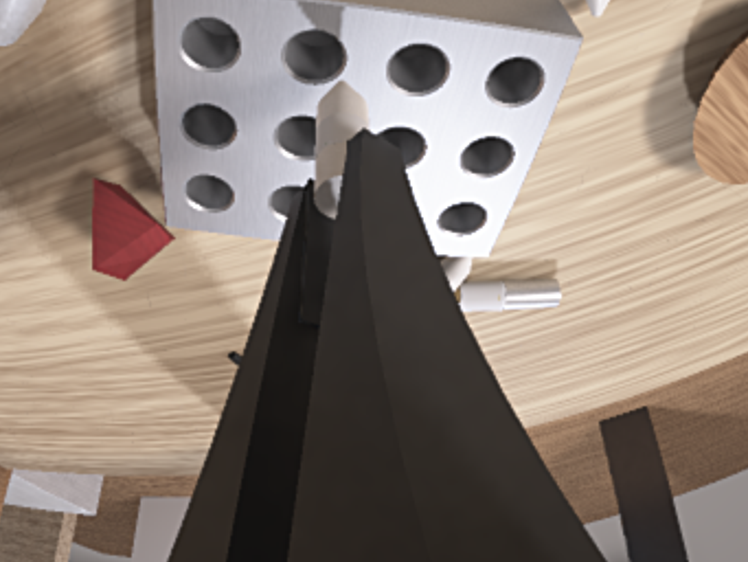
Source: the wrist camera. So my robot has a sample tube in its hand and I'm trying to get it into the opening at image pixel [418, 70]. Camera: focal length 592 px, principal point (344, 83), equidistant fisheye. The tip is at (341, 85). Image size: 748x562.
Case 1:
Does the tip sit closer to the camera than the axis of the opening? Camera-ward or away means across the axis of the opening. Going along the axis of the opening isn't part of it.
Yes
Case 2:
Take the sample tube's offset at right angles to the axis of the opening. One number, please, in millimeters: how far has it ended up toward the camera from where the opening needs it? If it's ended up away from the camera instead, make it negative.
+2.4 mm
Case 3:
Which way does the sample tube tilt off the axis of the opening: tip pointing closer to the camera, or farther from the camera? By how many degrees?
1 degree farther
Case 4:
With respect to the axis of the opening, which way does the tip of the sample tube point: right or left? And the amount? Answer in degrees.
1 degree left
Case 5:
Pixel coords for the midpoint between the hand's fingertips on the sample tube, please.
(344, 169)
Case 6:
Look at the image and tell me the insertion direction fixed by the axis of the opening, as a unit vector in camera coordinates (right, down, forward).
[0.00, -0.57, 0.82]
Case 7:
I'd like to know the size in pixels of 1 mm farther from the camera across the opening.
3.0
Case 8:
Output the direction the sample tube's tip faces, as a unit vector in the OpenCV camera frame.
[-0.02, -0.54, 0.84]
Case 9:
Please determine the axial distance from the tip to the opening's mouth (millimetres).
7.2
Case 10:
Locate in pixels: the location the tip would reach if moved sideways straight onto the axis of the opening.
(420, 85)
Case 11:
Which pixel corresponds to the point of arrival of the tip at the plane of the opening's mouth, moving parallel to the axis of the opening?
(341, 70)
